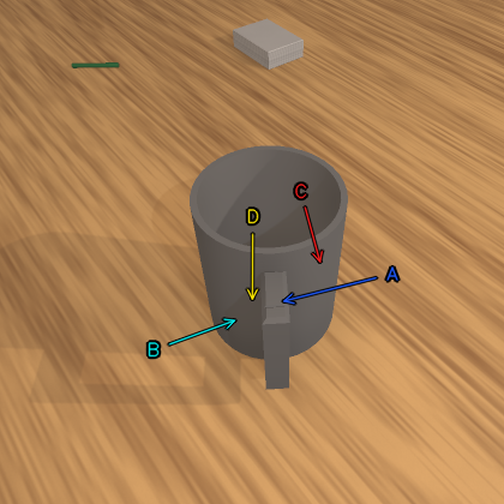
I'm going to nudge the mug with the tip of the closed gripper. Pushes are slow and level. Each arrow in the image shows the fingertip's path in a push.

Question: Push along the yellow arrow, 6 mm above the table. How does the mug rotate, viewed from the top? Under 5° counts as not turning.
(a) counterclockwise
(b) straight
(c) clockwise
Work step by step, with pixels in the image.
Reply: The push goes from (252, 233) to (252, 298).
In the image, it goes mostly down.
The center of mass is at (271, 271). Projected to the push's height, it's at (272, 307).
The push's line passes left of the center of mass.
Pushing down, left of the center of mass, turns it counterclockwise.
Answer: a
